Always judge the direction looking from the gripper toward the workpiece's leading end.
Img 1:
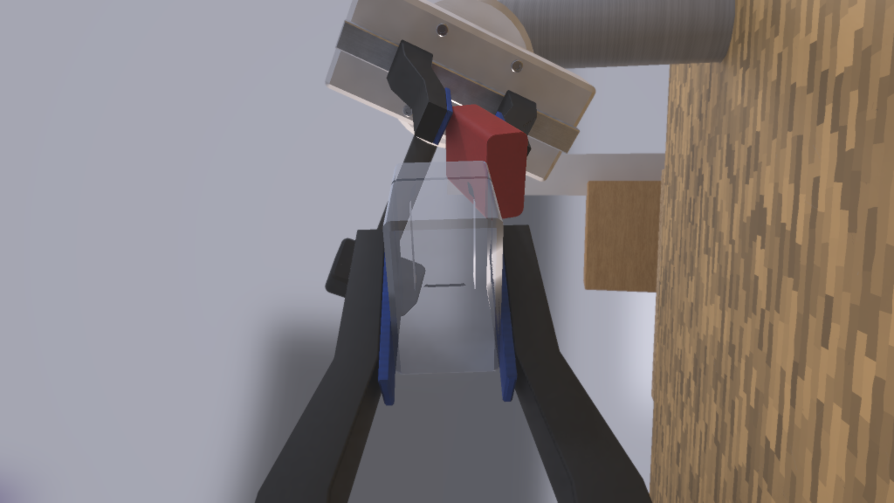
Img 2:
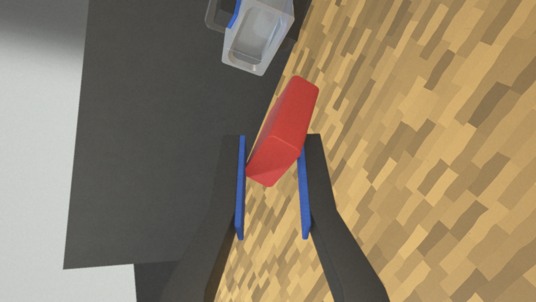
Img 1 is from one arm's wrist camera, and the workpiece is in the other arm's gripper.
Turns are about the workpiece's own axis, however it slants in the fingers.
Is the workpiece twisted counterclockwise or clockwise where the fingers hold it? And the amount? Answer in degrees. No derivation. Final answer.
Clockwise, 26°
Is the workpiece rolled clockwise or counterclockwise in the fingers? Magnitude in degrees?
Clockwise, 26°
